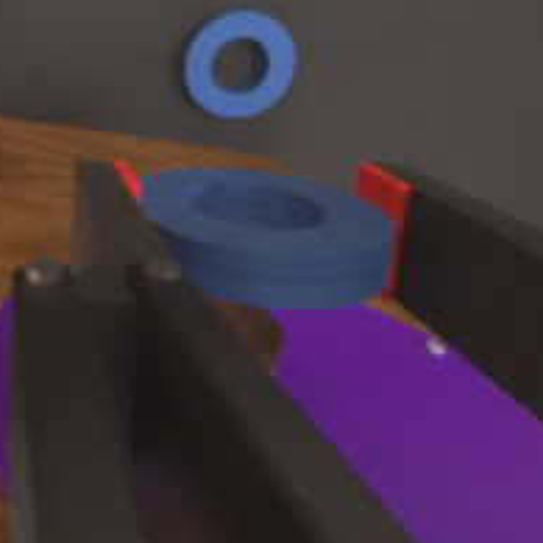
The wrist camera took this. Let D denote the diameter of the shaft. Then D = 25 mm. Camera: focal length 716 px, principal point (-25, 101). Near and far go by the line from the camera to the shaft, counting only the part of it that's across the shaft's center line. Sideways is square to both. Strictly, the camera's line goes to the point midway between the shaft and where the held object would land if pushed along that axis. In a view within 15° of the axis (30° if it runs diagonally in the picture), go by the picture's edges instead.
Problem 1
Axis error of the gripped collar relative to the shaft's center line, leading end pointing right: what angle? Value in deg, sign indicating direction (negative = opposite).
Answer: 9
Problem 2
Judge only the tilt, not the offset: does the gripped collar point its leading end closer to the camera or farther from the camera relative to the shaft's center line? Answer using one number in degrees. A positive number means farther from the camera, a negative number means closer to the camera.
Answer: 0
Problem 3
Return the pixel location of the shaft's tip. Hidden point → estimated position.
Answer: (222, 316)
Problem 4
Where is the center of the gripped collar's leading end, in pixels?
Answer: (248, 249)
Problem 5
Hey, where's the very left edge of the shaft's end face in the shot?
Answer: (164, 294)
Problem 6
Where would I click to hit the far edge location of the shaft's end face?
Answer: (230, 291)
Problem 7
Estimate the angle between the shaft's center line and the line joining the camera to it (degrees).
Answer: 62
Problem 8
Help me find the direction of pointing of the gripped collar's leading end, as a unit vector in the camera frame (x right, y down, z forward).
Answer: [-0.01, 0.98, 0.21]
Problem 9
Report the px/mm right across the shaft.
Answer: 5.1
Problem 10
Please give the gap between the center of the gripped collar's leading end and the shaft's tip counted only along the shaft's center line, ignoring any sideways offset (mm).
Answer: 17
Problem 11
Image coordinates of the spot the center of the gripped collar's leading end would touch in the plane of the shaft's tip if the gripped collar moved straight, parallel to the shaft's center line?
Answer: (226, 324)
